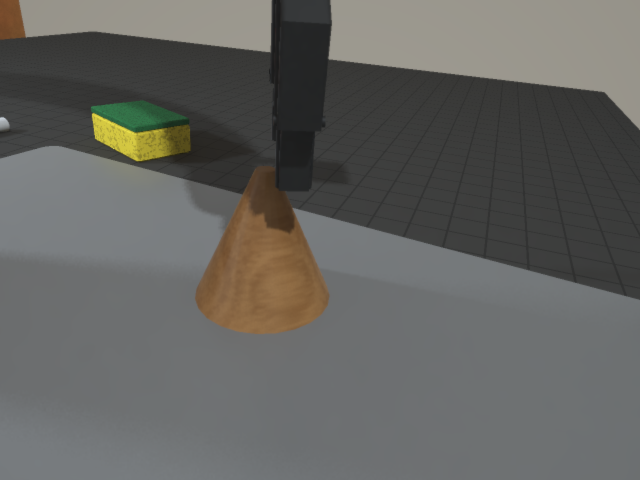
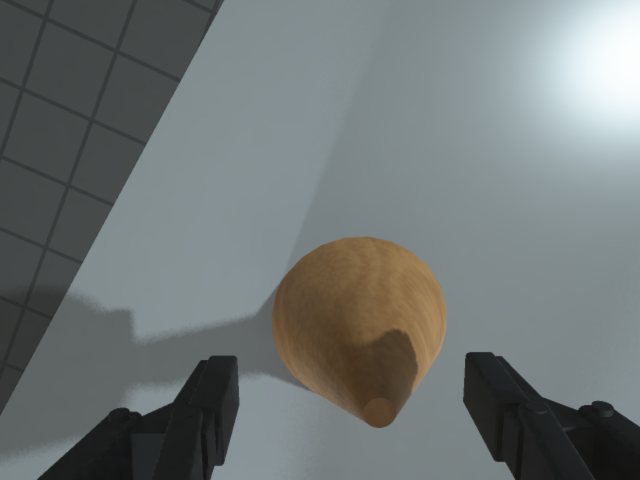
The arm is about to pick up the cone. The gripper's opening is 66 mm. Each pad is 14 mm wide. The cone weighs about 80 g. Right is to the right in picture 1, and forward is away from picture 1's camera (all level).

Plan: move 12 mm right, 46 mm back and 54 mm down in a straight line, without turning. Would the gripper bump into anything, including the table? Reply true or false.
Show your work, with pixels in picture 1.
Path of the gripper's tip: [288, 159] to [304, 295]
Height above the table: 78 mm to 24 mm
After 43 mm, a finger hits the cone at [280, 209].
Answer: true
